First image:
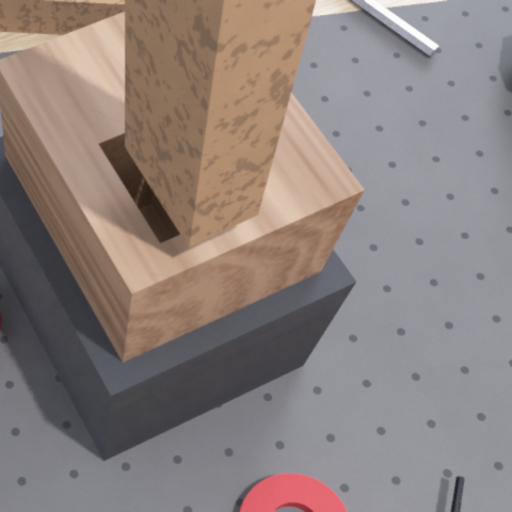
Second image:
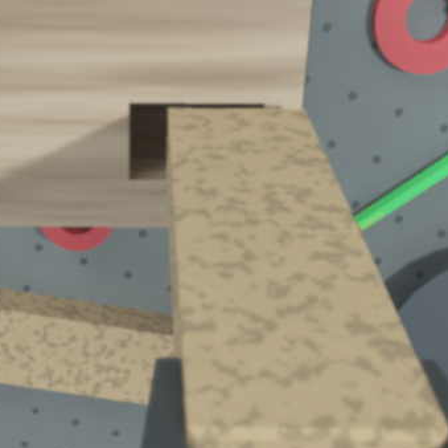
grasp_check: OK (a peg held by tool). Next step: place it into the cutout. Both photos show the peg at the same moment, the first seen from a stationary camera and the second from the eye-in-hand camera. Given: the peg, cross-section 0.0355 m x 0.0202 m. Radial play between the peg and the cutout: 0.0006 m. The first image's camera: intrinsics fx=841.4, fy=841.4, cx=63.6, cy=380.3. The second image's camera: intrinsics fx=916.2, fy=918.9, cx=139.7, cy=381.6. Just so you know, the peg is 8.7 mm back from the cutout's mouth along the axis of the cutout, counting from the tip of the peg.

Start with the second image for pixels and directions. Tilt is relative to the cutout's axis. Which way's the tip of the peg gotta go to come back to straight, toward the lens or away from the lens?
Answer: Away

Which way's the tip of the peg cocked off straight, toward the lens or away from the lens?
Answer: Toward

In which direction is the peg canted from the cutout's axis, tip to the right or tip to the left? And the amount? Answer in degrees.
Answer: Right, 1°
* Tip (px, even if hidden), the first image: [189, 182]
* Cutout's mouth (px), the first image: [162, 177]
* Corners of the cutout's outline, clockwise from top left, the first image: [98, 143], [164, 116], [229, 213], [160, 243]
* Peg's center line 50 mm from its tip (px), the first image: [206, 45]
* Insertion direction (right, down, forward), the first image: [0.01, 0.38, 0.92]
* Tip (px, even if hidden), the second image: [233, 145]
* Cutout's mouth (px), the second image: [195, 142]
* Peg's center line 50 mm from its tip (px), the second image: [251, 223]
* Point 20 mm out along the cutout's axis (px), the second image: [199, 164]
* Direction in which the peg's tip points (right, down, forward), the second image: [0.01, -0.56, 0.83]
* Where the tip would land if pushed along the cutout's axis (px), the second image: [230, 135]
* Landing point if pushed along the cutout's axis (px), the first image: [185, 201]

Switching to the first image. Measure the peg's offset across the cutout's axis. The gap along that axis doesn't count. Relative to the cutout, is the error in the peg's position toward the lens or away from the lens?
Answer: Toward the lens

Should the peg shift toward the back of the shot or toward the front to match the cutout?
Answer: Toward the back

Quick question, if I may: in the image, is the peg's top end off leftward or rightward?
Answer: It is off 3° leftward.

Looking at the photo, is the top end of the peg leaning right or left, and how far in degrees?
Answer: Left, 3°

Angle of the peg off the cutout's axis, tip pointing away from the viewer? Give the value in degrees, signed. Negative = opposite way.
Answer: 2

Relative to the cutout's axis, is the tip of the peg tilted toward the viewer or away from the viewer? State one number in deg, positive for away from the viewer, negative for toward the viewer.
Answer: 2
